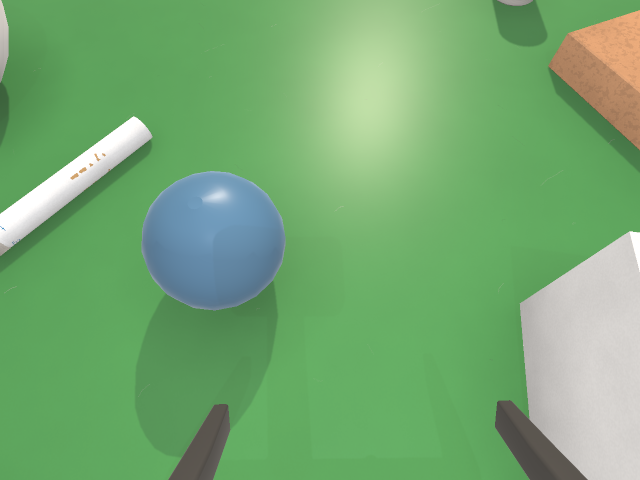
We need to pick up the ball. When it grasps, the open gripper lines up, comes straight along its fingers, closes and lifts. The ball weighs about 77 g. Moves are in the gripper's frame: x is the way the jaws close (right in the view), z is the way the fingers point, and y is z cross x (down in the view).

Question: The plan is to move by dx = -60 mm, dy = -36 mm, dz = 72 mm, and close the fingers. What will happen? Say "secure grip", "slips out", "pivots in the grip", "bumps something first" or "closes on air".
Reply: secure grip

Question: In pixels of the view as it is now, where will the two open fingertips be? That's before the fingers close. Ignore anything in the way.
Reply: (132, 241) and (296, 239)
